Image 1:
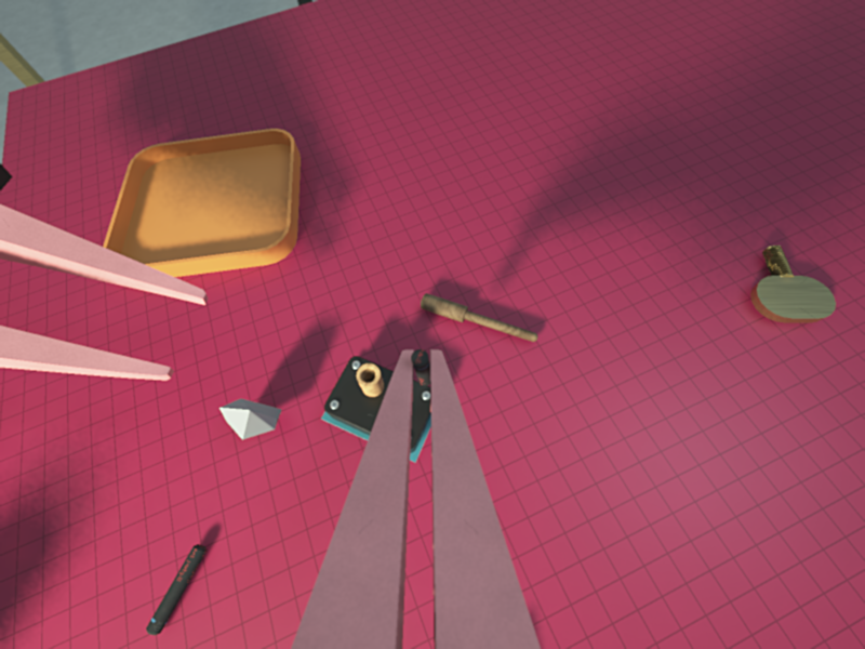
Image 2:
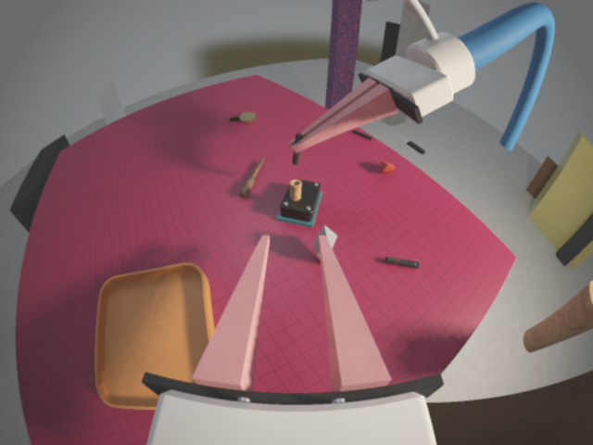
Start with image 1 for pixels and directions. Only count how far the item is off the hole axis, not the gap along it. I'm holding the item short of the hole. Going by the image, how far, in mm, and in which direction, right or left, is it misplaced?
27 mm, right
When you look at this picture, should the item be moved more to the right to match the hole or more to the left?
left
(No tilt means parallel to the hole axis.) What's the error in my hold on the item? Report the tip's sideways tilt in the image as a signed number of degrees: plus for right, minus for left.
4°
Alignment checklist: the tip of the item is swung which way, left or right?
right
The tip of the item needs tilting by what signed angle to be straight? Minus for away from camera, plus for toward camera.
+3°
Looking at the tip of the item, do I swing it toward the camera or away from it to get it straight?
Toward
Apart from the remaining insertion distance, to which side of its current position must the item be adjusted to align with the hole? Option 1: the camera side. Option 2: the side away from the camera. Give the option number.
2
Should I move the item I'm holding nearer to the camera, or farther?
I should move it farther.
